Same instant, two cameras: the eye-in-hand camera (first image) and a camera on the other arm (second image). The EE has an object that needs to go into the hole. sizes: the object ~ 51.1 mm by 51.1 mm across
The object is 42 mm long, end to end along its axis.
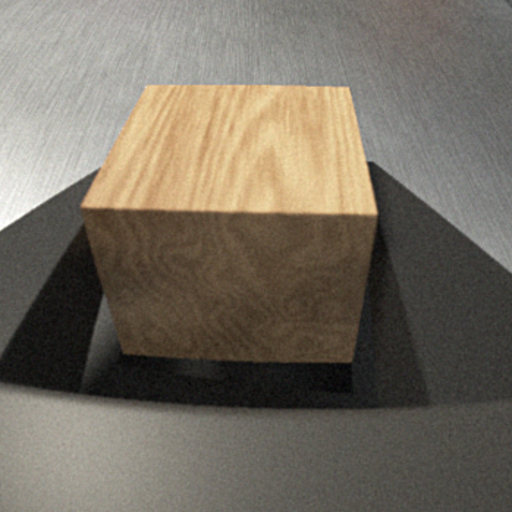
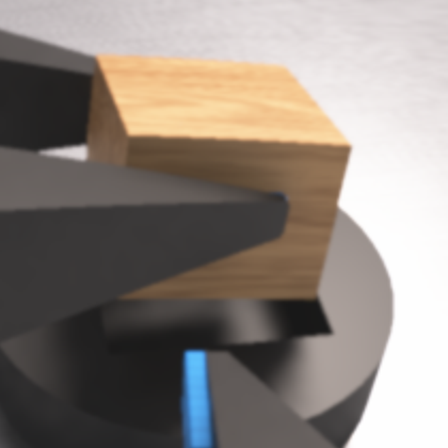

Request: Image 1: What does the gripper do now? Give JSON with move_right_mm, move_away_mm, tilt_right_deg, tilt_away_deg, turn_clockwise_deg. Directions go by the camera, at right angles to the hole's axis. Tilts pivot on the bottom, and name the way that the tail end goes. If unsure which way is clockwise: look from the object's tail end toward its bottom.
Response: {"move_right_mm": 0.9, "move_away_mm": 2.7, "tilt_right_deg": 10, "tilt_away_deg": -5, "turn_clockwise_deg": 0}
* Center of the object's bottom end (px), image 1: (243, 279)
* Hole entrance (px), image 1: (245, 288)
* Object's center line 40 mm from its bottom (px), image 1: (237, 142)
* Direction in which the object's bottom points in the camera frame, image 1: [-0.01, 0.82, 0.58]
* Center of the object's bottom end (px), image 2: (192, 244)
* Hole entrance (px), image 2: (201, 266)
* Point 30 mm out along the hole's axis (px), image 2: (211, 175)
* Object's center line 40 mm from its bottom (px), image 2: (215, 101)
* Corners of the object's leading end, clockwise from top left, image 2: (82, 197), (259, 200), (315, 299), (110, 299)
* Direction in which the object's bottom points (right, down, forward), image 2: [-0.10, 0.77, 0.63]
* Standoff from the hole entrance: 7.0 mm
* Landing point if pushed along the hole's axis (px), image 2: (190, 264)
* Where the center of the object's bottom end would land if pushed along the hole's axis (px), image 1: (240, 296)
